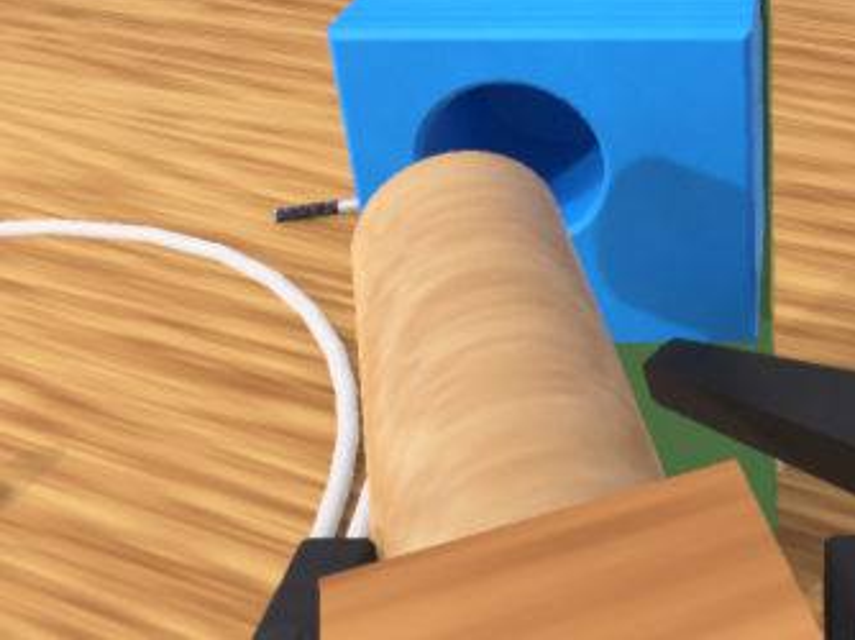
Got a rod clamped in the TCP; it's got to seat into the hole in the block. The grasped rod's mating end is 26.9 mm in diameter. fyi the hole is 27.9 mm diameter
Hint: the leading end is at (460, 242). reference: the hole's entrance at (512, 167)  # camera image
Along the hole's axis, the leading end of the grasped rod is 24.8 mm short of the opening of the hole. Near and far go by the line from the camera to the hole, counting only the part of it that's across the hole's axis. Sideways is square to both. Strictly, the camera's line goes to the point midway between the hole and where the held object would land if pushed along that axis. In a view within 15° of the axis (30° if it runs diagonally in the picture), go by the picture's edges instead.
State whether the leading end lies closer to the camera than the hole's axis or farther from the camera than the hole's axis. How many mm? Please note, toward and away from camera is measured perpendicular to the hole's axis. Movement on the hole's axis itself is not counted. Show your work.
Leading end at (460, 242), hole at (512, 167)
Gap along the axis ≈ 24.8 mm
Pushed straight in, it lands at (504, 150)
Its miss has a component of 13.1 px closer to the camera
Scale that way ≈ 5.6 px/mm
Offset = 13.1 / 5.6 = 2.3 mm
Final answer: closer, 2.3 mm
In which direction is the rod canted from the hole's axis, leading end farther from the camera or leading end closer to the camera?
farther
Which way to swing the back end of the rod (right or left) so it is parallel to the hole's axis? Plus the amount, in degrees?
left, 18°
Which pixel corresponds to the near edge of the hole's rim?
(545, 95)
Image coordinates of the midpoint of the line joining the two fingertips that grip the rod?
(603, 571)
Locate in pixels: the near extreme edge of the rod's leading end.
(494, 153)
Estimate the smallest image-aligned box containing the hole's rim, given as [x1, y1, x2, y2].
[420, 86, 602, 243]
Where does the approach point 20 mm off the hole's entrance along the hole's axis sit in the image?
(478, 241)
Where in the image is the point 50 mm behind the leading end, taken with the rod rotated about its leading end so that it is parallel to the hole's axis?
(314, 547)
